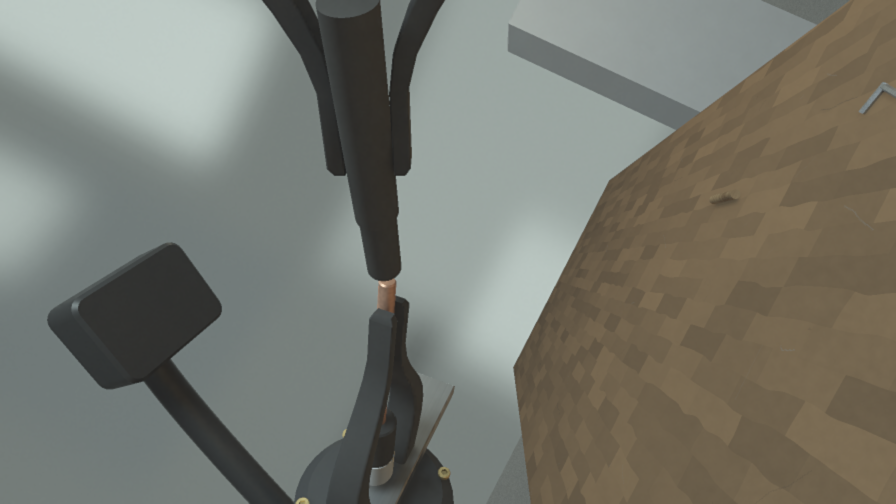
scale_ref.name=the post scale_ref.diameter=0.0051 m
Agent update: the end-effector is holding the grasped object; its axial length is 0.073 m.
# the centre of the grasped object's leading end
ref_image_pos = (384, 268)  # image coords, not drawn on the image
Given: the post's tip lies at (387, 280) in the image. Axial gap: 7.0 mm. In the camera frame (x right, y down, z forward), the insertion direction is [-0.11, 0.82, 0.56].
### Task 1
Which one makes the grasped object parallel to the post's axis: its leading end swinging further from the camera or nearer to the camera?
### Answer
Nearer
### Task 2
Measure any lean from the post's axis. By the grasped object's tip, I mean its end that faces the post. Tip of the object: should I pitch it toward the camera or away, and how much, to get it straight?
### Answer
Toward, 17.0°
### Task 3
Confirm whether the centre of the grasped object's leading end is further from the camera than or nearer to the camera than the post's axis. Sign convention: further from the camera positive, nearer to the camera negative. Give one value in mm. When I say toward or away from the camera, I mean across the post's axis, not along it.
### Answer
-4
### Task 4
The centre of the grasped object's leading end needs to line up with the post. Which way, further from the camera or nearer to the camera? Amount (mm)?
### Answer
4 mm further
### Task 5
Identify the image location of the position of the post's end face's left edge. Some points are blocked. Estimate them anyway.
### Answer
(380, 280)
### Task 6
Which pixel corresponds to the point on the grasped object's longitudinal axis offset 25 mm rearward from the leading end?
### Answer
(375, 203)
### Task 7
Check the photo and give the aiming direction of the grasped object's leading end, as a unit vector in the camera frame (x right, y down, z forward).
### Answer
[-0.01, 0.62, 0.78]
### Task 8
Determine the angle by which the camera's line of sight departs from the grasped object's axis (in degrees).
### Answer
37.3
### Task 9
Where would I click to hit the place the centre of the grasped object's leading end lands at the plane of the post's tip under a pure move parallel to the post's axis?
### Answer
(383, 288)
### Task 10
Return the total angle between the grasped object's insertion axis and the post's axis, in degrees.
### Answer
18.2
